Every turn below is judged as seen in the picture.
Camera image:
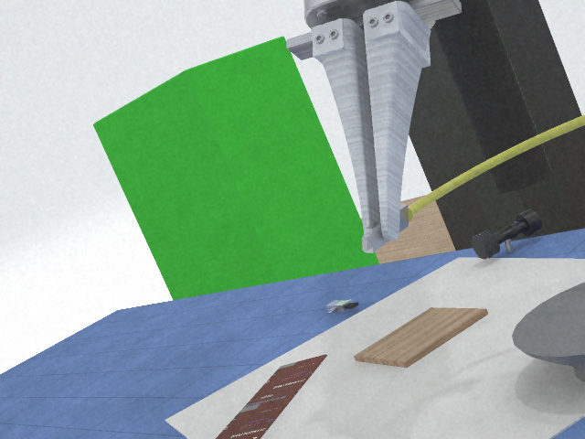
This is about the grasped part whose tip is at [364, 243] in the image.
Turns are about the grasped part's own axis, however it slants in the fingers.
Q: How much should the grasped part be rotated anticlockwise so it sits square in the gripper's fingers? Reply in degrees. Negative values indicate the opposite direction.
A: +13

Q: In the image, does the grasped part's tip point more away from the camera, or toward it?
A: Toward
